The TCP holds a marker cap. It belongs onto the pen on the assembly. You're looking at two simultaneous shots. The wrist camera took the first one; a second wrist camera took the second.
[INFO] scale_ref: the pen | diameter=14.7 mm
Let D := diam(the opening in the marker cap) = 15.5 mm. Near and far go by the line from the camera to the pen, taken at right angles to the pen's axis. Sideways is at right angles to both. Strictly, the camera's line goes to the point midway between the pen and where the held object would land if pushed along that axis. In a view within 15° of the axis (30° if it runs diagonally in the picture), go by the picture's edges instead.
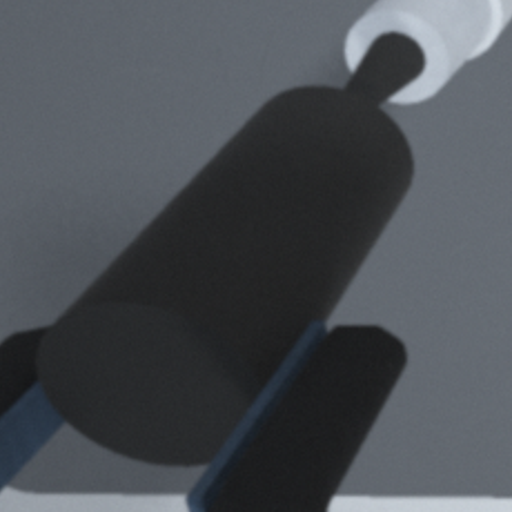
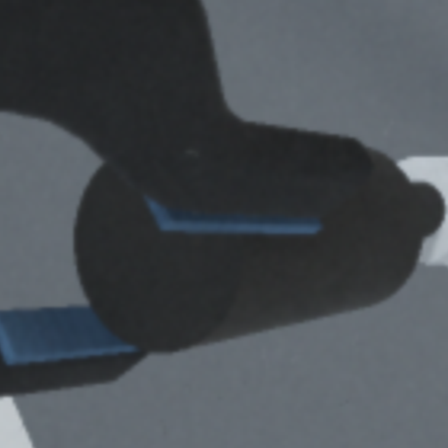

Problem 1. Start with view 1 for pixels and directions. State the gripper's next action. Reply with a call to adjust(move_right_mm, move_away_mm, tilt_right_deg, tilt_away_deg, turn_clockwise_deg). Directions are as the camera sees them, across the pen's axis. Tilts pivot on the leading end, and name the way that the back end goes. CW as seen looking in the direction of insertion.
adjust(-2.0, -2.0, -2, -3, 0)
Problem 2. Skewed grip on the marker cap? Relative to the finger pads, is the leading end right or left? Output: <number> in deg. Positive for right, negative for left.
0
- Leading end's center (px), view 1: (333, 154)
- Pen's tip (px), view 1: (361, 95)
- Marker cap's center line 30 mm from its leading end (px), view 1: (184, 345)
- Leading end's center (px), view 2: (348, 226)
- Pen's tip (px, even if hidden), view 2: (375, 207)
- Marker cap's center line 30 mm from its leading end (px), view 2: (187, 243)
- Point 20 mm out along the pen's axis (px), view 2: (281, 203)
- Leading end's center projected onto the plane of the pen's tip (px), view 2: (387, 227)
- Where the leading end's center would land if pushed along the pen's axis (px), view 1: (366, 116)
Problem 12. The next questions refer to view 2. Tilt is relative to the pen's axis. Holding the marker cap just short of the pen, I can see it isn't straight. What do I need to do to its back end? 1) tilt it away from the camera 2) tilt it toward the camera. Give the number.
1
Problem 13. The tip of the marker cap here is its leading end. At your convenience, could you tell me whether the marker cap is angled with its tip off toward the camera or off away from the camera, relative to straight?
Away
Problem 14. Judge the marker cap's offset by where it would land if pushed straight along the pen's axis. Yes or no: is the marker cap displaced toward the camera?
Yes
